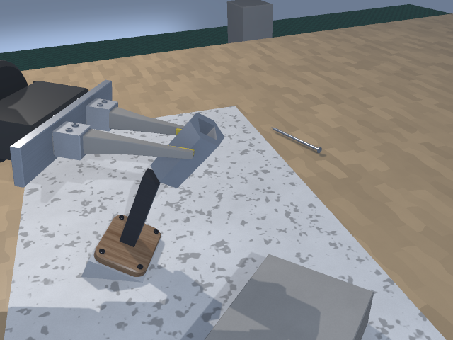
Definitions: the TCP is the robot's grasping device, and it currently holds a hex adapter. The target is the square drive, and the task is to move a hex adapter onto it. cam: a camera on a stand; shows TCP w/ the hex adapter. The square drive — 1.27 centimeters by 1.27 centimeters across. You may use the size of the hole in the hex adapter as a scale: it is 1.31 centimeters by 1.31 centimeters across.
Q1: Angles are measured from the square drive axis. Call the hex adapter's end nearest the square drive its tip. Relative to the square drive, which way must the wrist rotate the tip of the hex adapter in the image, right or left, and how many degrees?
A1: Right, 16 degrees

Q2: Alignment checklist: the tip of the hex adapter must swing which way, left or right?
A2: right

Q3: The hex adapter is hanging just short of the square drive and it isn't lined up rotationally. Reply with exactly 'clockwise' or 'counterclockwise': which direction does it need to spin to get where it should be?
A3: clockwise

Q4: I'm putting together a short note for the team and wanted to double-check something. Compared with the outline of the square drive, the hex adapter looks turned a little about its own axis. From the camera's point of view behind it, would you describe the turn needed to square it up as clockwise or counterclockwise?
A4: Clockwise

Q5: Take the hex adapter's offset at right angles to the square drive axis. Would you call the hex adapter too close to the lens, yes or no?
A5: Yes

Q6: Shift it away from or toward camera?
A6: Away

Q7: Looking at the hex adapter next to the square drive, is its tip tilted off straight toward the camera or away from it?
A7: Its tip is tilted off away from the camera.

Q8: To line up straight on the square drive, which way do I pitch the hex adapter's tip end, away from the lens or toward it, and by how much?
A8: Toward the lens, 5°

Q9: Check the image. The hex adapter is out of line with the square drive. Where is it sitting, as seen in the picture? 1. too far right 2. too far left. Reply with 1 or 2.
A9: 1

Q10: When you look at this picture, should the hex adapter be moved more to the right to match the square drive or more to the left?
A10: left

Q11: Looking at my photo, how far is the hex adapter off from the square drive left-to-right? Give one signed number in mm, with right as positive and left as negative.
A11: +8.3 mm
